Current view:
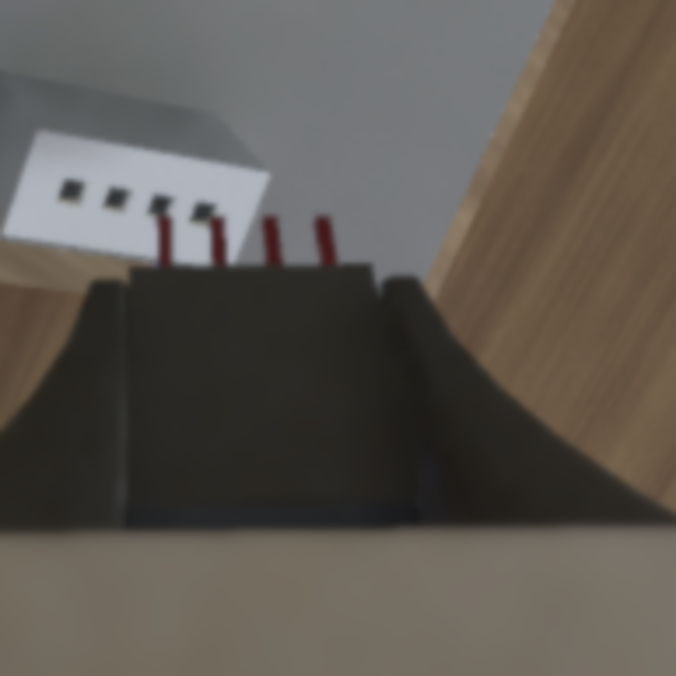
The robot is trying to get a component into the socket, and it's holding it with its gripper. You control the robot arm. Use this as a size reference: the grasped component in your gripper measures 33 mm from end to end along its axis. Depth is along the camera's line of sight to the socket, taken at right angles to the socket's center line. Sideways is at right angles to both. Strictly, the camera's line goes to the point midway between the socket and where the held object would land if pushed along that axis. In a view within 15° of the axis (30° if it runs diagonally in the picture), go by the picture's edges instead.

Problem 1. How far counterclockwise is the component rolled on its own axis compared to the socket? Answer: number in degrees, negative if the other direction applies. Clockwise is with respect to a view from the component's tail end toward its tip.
21
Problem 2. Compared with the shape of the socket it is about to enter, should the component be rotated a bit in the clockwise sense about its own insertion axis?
Yes
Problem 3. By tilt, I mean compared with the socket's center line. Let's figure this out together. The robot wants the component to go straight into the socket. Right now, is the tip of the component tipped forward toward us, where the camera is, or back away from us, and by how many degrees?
Back away from us, 13 degrees.
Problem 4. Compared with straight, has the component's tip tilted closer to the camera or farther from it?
Farther from the camera.
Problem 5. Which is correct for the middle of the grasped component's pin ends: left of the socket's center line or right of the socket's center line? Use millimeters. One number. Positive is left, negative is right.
-5
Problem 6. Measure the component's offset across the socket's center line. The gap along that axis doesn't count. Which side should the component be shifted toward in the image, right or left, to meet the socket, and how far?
Left, 5 mm
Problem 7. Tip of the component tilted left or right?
Right
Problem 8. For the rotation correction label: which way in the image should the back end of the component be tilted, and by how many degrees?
Right, 17°
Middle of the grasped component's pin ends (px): x=243, y=222
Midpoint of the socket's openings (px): x=139, y=203
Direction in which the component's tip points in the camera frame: [-0.01, -0.54, 0.84]
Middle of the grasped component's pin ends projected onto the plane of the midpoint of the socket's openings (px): x=195, y=164
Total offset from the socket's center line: 5 mm
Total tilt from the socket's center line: 21 deg
